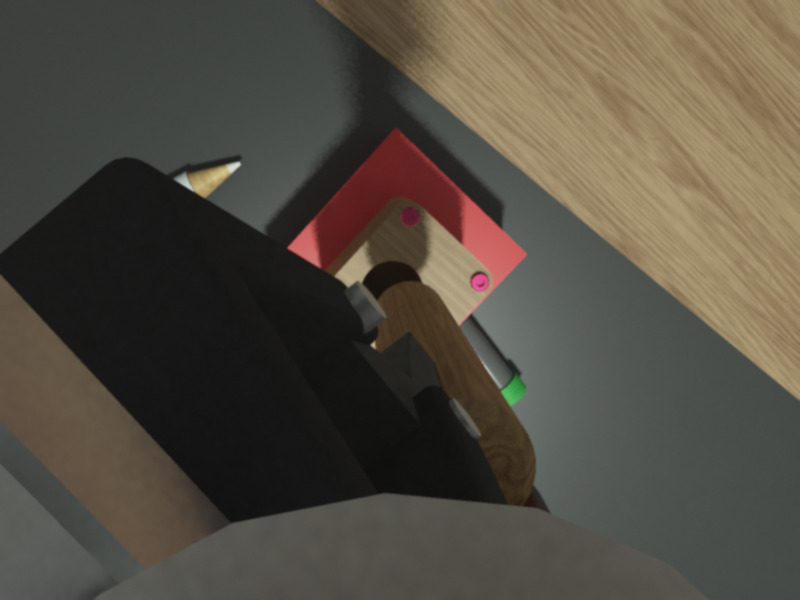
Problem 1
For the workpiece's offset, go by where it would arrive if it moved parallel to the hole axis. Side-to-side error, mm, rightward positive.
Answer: 3.6 mm
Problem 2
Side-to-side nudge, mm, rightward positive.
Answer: -3.6 mm
